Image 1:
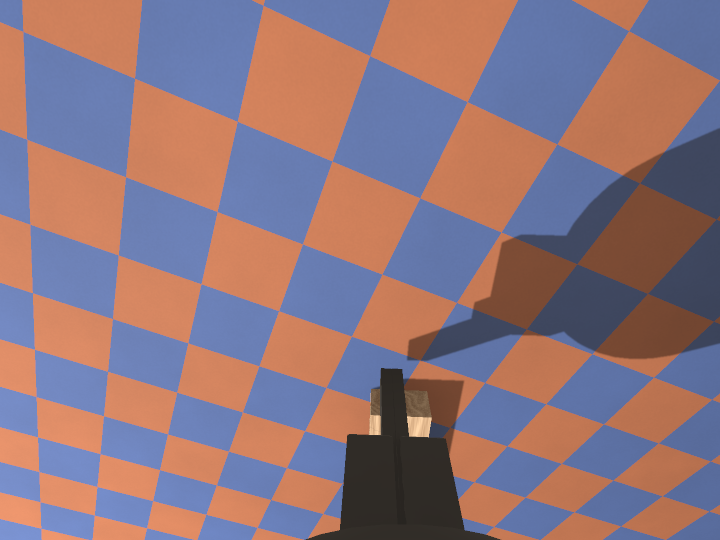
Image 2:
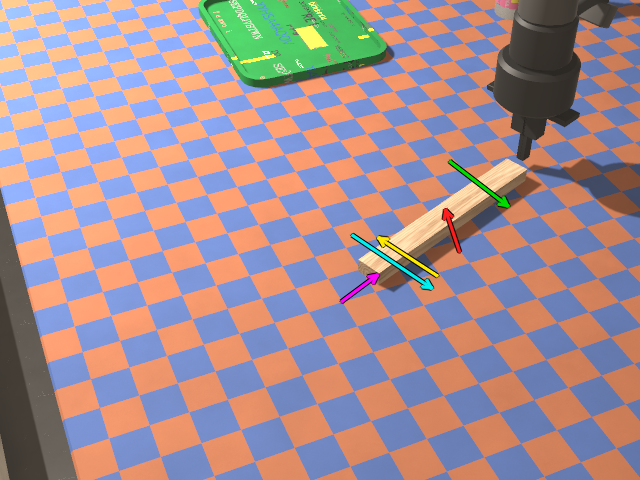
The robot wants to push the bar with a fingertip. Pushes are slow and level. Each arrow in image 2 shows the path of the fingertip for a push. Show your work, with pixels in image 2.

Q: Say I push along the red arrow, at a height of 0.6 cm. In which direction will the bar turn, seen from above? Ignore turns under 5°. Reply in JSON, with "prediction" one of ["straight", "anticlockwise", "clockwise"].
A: Center of mass: [446, 217]
Path: [459, 251] to [445, 210]
Looking along the push, its line passes 0.2 cm right of the center of mass.
That leaves almost no lever to turn it.
Answer: {"prediction": "straight"}
